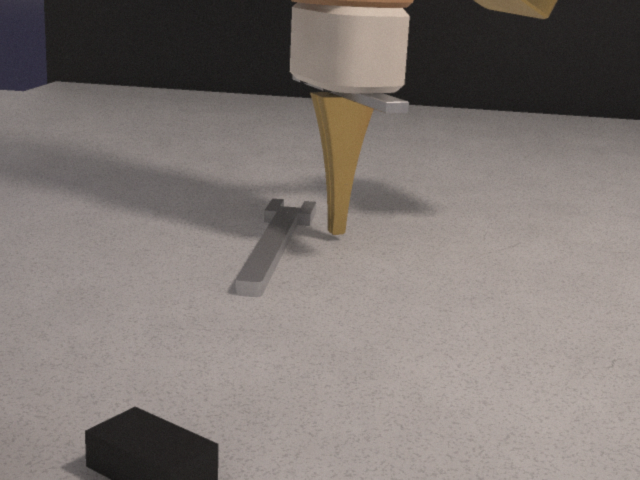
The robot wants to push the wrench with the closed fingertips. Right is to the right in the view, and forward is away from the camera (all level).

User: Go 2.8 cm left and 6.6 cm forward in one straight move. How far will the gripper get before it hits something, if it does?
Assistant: About 2.8 cm
